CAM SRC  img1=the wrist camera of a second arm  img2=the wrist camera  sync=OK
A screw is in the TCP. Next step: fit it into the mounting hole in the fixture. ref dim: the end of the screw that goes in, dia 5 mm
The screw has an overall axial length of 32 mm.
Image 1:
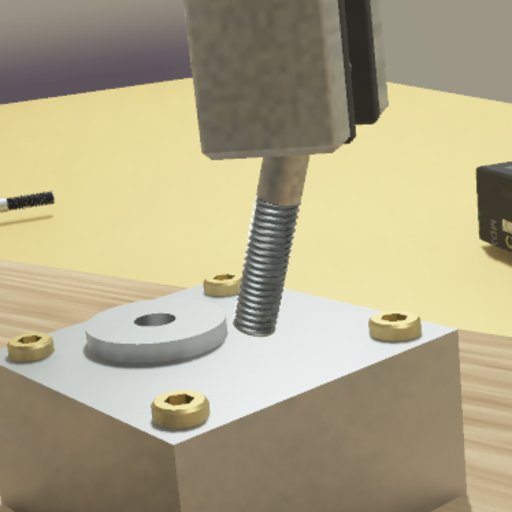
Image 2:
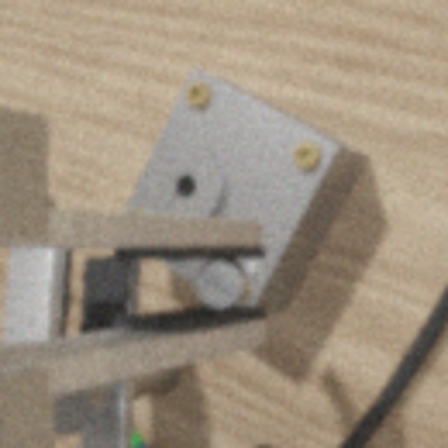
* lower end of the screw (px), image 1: (253, 327)
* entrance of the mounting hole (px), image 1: (154, 319)
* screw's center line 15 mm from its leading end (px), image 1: (276, 205)
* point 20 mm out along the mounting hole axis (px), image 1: (139, 181)
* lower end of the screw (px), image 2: (250, 271)
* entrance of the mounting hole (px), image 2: (185, 185)
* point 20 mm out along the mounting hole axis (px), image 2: (138, 180)
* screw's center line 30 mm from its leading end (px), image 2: (221, 283)
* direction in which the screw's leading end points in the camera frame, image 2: [0.13, -0.04, 0.99]
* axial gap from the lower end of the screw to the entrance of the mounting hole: 6.8 mm
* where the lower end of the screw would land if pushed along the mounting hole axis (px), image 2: (263, 270)
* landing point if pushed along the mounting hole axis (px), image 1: (259, 383)

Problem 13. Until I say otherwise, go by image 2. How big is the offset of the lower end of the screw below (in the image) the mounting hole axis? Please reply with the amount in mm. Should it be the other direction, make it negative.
19.4

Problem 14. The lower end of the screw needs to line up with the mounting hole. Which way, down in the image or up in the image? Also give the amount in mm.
up, 19.4 mm

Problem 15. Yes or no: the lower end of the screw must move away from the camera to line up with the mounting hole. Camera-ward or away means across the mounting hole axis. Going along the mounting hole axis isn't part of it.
yes

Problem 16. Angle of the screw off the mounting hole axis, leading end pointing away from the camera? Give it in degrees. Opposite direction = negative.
16

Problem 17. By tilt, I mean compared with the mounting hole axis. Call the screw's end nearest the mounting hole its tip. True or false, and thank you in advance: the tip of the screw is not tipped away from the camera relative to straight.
False

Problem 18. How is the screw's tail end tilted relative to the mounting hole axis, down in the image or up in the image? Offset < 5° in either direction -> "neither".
neither

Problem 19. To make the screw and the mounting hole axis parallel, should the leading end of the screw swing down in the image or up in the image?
down

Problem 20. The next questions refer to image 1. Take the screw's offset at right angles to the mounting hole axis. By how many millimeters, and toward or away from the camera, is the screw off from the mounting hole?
27.0 mm toward the camera.

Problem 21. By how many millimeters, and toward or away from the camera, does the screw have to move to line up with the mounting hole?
27.0 mm away from the camera.

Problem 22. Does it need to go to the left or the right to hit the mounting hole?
left
